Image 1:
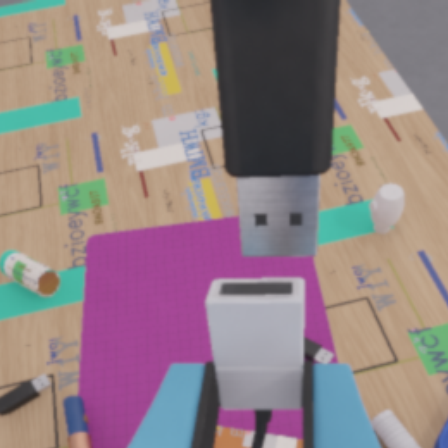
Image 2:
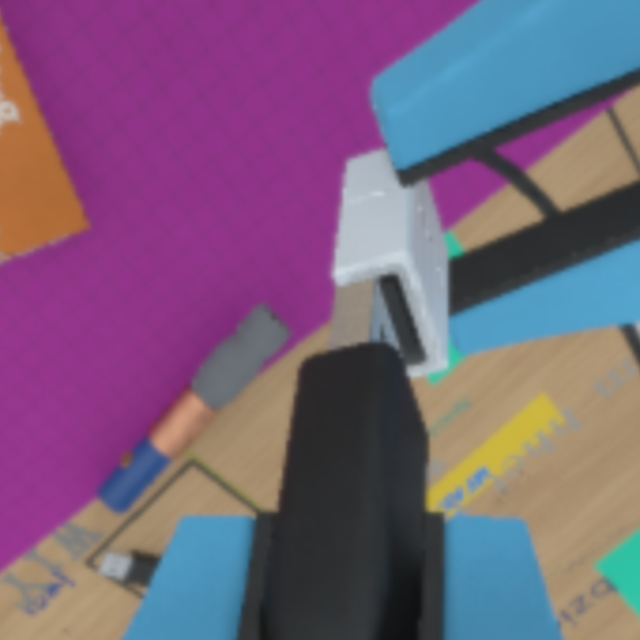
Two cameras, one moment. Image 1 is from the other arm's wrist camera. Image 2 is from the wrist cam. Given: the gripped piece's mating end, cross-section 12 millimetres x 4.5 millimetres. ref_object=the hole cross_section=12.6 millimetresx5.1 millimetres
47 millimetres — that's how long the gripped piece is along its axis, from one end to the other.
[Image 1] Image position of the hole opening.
x=255, y=288
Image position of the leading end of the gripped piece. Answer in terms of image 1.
x=280, y=251
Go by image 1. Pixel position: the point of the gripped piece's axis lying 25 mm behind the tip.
x=277, y=51
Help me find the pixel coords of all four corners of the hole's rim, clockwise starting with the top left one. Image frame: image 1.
x=221, y=283, x=292, y=281, x=292, y=294, x=217, y=296
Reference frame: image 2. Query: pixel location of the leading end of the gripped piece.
x=372, y=328
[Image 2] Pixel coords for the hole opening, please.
x=392, y=324
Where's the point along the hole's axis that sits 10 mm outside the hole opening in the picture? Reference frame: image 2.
x=388, y=382
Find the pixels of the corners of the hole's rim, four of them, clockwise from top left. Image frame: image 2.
x=352, y=283, x=397, y=270, x=429, y=362, x=388, y=372
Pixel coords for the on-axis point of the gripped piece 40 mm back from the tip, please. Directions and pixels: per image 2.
x=345, y=630
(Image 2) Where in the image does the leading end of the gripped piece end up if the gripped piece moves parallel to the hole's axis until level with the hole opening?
x=375, y=294
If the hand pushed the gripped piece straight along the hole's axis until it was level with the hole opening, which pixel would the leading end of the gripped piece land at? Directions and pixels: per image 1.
x=280, y=286
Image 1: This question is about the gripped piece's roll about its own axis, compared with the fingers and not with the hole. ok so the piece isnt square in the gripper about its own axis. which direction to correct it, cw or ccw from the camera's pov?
cw
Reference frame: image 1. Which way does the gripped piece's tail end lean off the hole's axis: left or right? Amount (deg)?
0 degrees
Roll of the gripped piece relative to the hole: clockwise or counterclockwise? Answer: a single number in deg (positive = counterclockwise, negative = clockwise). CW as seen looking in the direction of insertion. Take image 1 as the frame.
-2
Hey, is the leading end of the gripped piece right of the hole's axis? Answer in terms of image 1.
yes
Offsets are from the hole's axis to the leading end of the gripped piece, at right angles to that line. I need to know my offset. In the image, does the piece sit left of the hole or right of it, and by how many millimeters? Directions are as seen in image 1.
Right of it, 4 mm
